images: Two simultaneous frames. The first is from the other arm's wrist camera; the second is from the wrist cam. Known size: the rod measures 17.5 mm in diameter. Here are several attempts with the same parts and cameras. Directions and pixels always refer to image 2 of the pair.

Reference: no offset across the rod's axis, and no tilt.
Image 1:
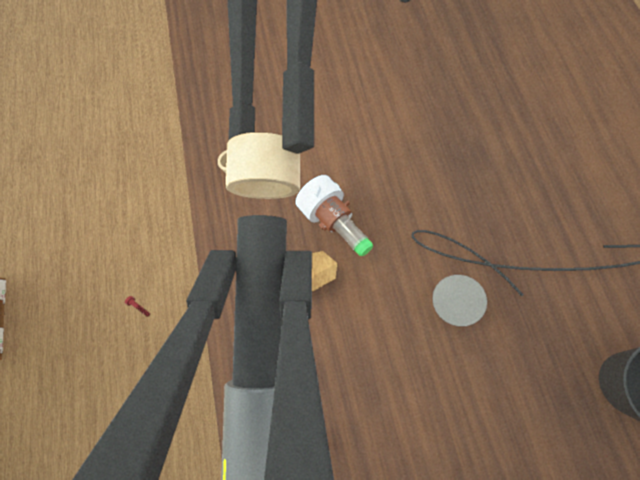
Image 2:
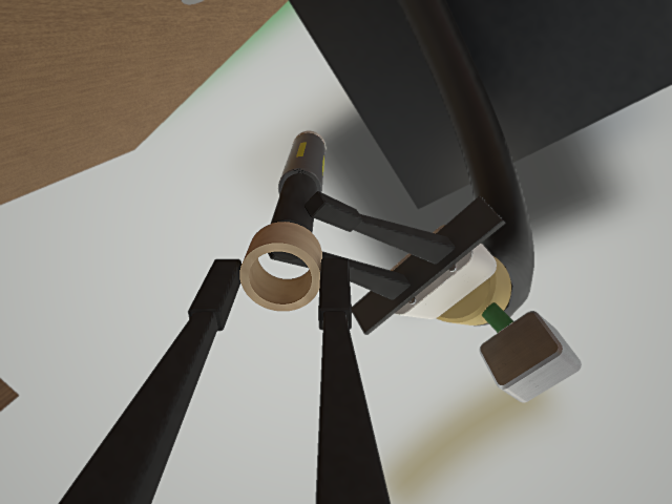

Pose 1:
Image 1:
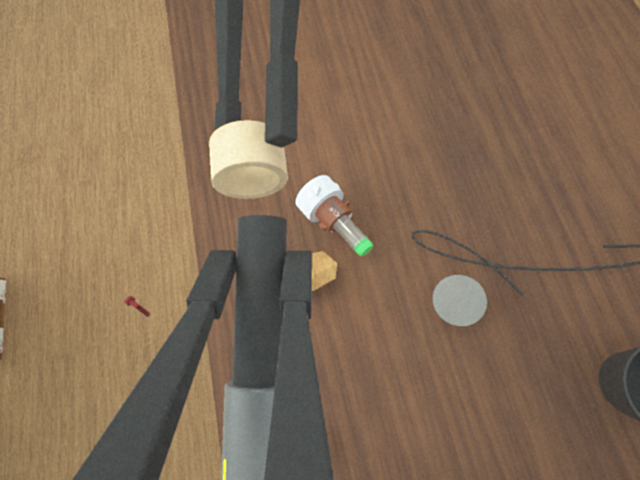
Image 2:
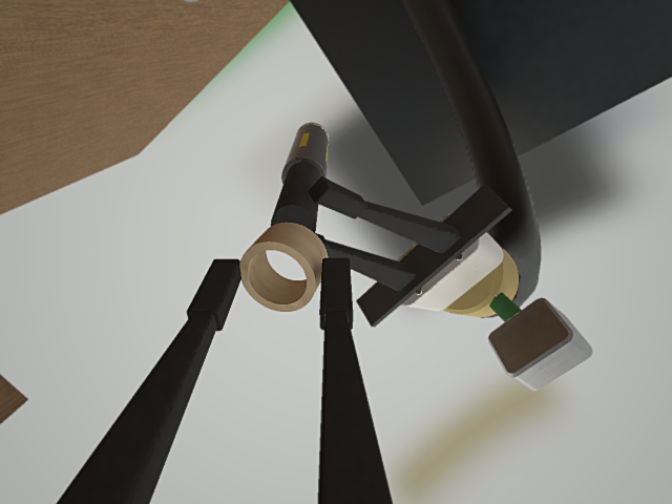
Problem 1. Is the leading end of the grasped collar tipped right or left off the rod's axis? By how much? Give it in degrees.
13.6 degrees right
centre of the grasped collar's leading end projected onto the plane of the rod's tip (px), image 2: (295, 239)

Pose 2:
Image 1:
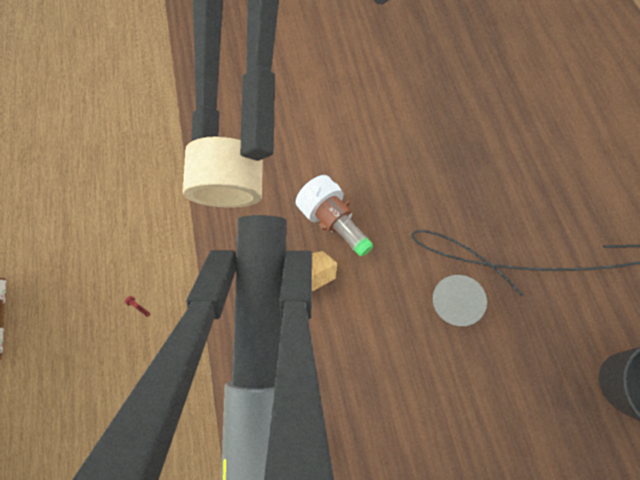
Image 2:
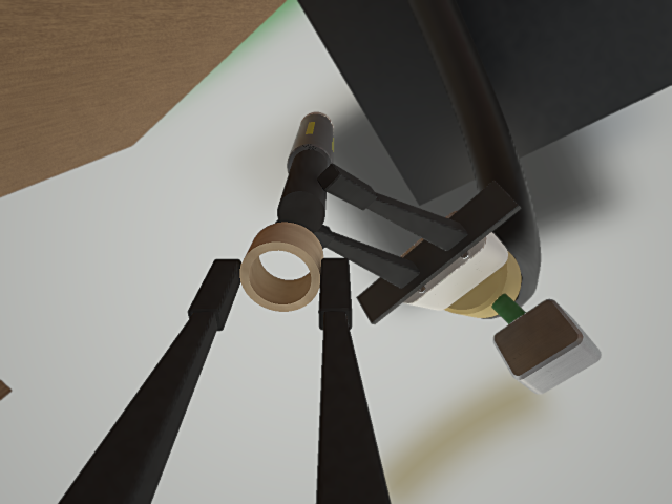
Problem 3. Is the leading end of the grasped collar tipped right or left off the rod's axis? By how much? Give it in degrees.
2.7 degrees right
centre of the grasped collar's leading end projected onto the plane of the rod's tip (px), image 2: (289, 246)

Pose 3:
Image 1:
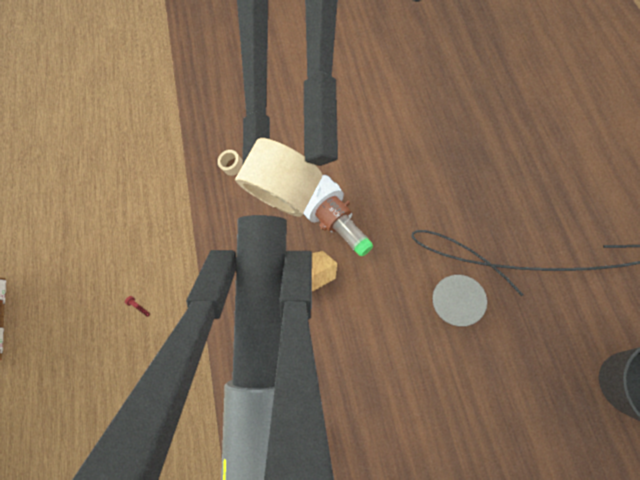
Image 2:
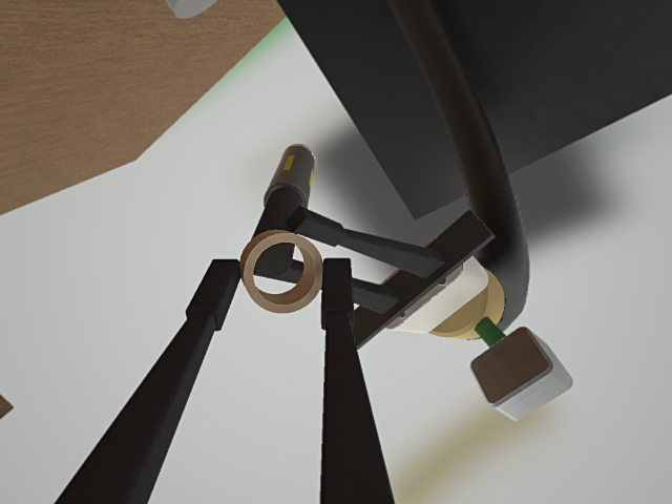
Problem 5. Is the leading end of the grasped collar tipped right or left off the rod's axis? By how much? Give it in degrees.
11.6 degrees left
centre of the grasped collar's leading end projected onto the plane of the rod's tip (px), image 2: (278, 256)
